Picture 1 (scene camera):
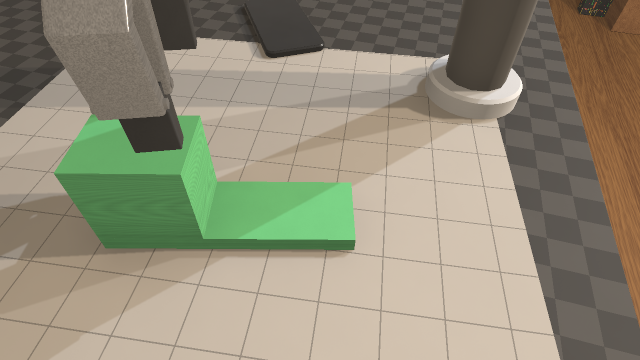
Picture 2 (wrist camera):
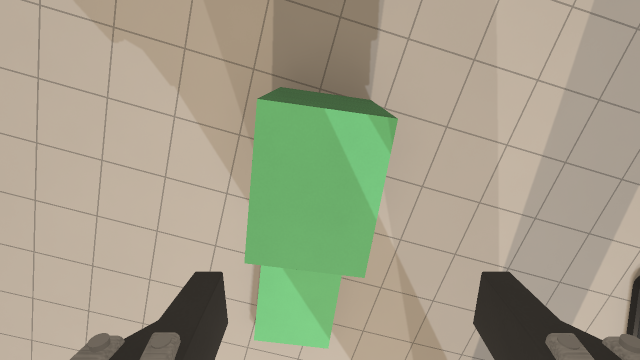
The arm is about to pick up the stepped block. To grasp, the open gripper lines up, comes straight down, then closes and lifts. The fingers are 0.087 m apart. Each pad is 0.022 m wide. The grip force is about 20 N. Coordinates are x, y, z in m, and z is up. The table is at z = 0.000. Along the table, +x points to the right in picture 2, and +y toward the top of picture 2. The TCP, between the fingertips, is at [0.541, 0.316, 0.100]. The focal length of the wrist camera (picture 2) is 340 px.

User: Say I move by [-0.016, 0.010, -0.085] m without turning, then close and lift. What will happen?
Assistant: It's held firmly, and lifts cleanly.

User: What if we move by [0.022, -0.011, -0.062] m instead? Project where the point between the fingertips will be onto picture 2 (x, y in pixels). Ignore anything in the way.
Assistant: [382, 241]
